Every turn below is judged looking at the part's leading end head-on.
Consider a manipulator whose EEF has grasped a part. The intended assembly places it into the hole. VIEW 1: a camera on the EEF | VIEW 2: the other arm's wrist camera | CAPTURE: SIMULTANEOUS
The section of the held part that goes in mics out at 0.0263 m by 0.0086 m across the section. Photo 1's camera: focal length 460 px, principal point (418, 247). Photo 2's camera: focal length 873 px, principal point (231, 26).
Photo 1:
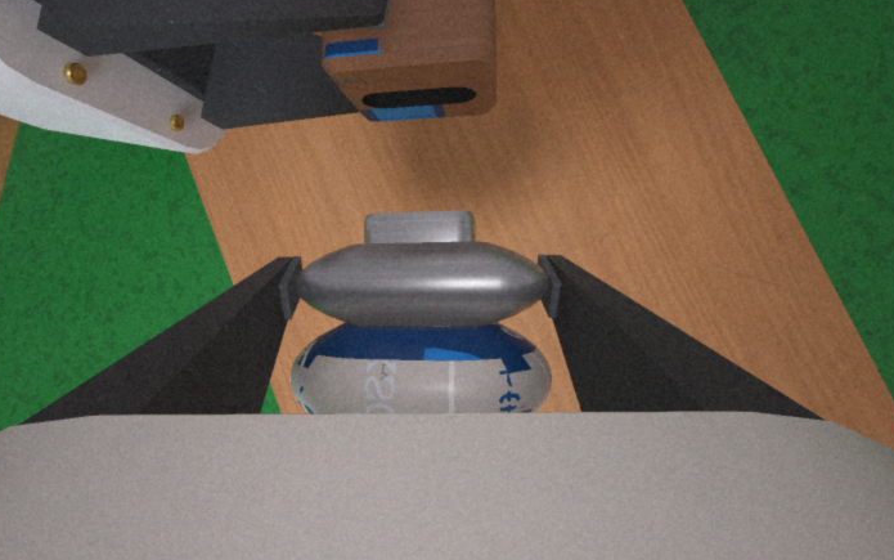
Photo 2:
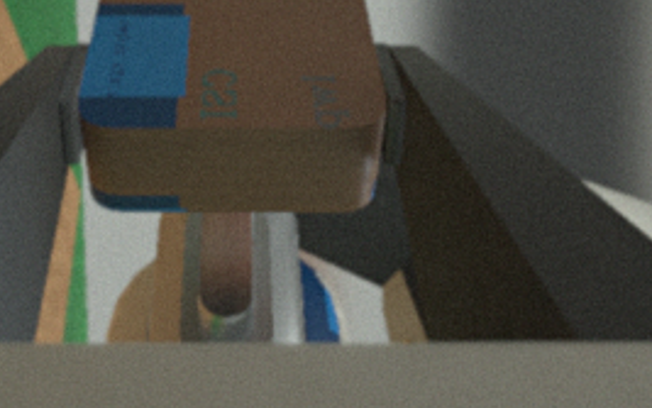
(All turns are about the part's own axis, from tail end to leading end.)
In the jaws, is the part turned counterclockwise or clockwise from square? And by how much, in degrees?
clockwise, 9°
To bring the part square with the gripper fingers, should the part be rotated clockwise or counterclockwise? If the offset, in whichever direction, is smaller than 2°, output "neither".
counterclockwise
